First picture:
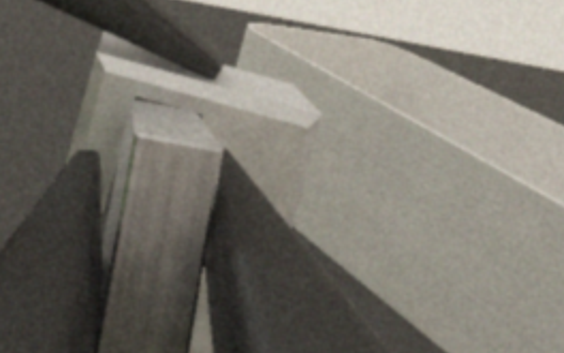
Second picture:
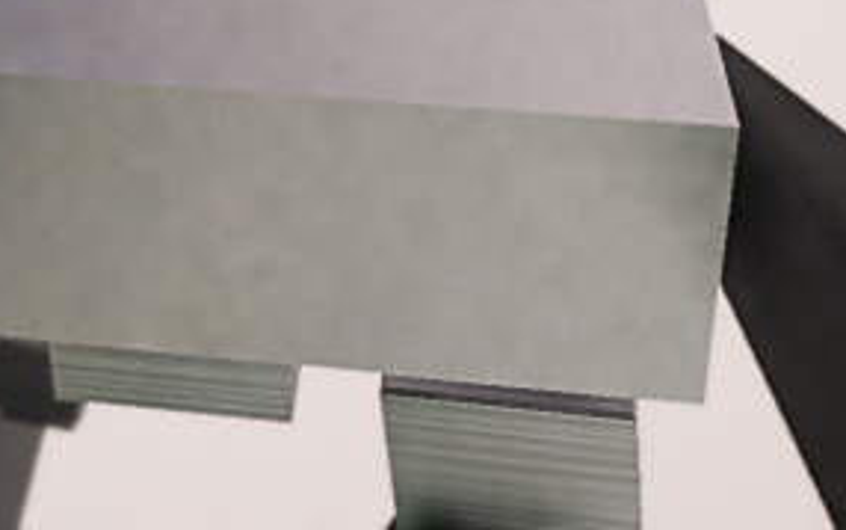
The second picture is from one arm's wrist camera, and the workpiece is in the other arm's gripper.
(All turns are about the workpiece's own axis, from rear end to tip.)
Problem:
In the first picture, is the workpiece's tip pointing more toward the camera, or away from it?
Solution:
Away
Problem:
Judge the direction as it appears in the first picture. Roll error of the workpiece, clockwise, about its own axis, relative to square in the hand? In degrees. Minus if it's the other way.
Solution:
11
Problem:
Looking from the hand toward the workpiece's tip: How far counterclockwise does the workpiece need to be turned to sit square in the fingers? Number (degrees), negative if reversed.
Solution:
11
